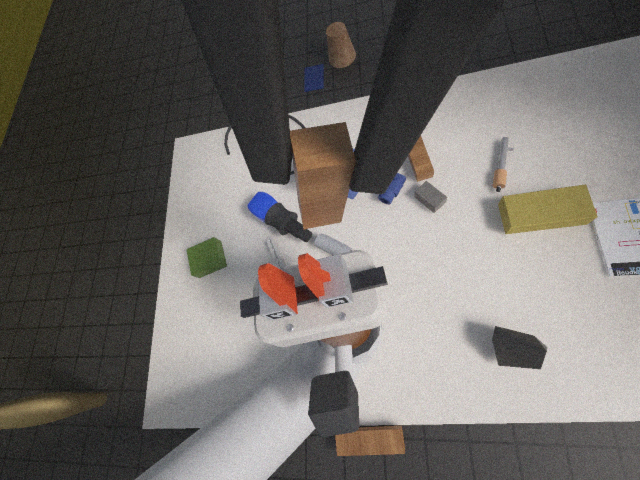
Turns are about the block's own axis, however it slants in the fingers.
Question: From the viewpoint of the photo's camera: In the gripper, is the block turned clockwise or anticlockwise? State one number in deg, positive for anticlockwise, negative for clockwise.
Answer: 16
